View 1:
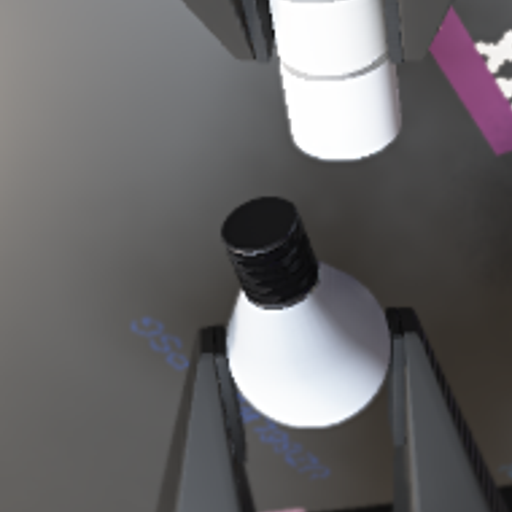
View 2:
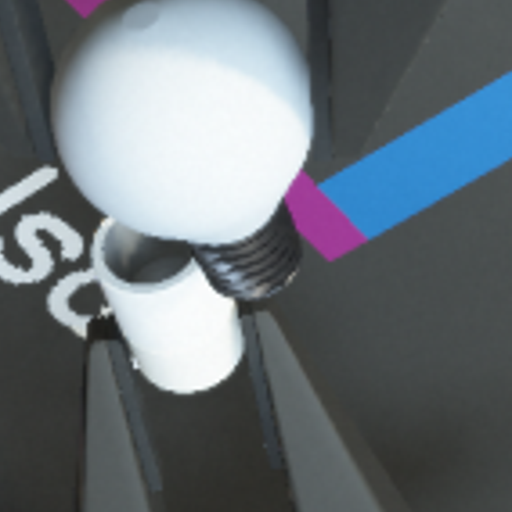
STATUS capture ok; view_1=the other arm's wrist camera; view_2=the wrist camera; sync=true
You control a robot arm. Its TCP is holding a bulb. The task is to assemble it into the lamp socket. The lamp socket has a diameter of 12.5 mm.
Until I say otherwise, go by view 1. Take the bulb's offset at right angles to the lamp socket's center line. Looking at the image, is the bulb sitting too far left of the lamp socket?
Yes

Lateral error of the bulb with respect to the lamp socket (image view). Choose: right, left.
Left

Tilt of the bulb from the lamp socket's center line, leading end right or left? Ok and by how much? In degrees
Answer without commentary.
Left, 6.1°

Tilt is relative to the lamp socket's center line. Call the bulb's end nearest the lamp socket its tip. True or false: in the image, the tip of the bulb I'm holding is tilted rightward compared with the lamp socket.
False

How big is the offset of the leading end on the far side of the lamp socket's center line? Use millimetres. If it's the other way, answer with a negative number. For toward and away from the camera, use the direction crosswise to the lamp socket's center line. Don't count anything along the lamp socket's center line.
-8

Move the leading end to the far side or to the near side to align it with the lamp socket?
Far side
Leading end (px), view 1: [258, 222]
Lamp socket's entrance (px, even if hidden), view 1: [347, 127]
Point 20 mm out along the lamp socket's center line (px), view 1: [363, 231]
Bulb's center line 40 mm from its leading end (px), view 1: [328, 392]
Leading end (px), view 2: [254, 260]
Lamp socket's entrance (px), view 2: [150, 243]
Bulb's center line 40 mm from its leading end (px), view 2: [142, 18]
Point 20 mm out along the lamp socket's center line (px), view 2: [111, 143]
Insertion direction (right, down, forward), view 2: [0.09, 0.64, 0.76]
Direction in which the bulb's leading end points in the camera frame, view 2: [0.20, 0.64, 0.74]
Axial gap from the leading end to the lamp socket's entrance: 8 mm
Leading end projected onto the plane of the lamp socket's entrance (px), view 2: [264, 295]
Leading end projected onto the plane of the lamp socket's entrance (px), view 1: [248, 180]
